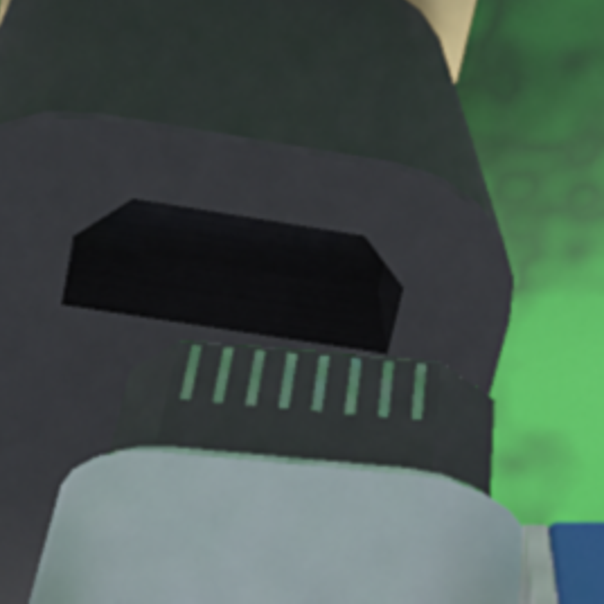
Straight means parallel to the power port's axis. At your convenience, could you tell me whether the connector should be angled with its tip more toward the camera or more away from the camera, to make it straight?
Away

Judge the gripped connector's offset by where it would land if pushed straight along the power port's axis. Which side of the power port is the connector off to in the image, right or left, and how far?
Right, 4 mm

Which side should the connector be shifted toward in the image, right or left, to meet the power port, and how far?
Left, 4 mm

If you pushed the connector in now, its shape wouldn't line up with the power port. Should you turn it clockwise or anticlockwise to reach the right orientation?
Turn it clockwise.

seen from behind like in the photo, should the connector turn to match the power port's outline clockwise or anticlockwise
clockwise

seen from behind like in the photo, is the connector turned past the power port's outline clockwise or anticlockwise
anticlockwise

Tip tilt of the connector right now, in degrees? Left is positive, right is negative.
-9°

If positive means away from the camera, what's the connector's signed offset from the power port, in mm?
+1 mm

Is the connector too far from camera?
Yes

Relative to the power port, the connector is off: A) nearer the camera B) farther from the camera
B
